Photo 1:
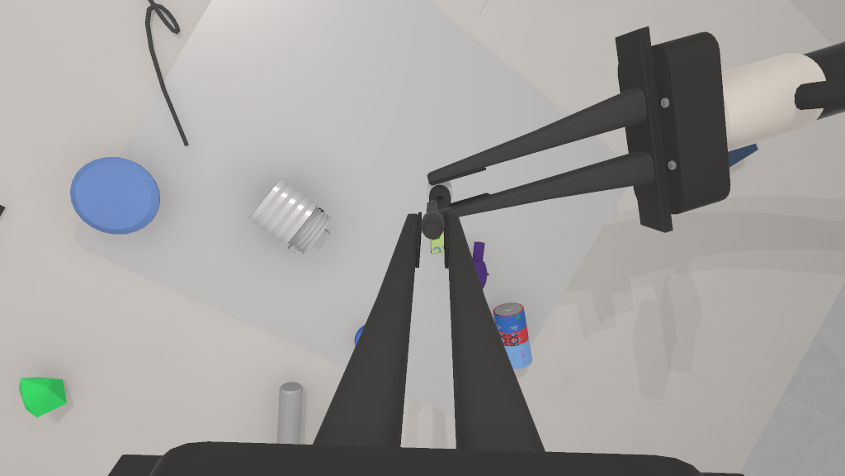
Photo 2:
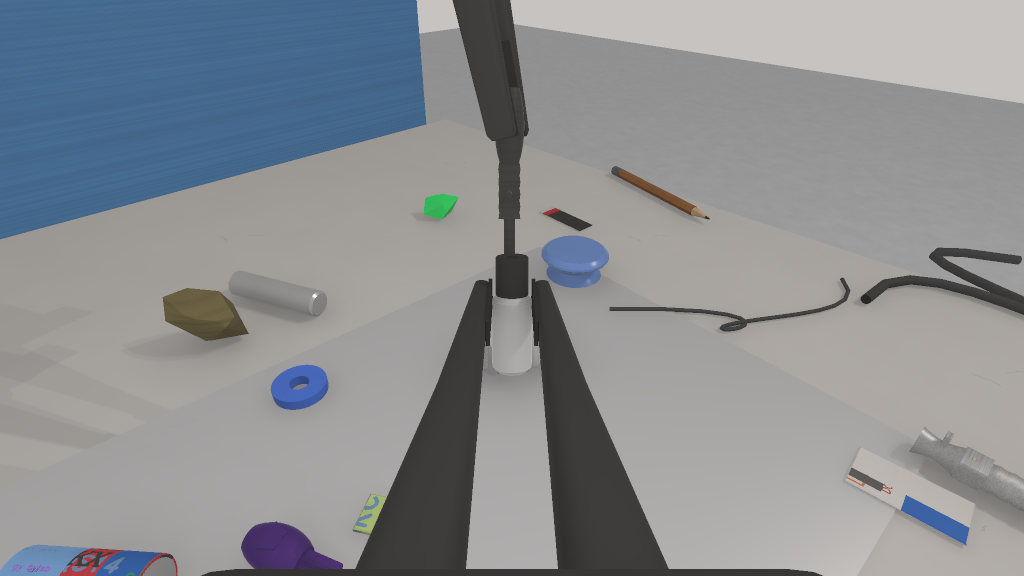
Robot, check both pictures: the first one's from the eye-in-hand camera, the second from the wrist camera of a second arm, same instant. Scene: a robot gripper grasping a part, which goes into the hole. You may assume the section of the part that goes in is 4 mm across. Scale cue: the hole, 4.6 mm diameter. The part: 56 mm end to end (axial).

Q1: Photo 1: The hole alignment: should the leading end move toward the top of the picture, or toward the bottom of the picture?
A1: up
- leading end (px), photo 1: (433, 203)
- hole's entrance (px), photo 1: (440, 200)
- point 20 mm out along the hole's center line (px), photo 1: (440, 208)
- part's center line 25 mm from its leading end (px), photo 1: (432, 214)
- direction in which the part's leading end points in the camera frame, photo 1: [0.03, -0.28, 0.96]
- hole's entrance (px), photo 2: (511, 256)
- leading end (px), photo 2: (509, 253)
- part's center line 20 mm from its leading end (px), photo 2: (509, 197)
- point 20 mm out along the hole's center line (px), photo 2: (511, 199)
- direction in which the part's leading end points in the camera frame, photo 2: [0.00, 0.96, 0.27]
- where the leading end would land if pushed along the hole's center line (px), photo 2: (509, 254)
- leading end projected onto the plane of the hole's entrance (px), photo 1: (433, 203)
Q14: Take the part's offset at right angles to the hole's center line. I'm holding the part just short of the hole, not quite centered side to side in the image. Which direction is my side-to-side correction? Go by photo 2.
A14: Rightward.
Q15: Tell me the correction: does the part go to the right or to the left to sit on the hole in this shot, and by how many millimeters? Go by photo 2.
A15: To the right, 0.9 millimeters
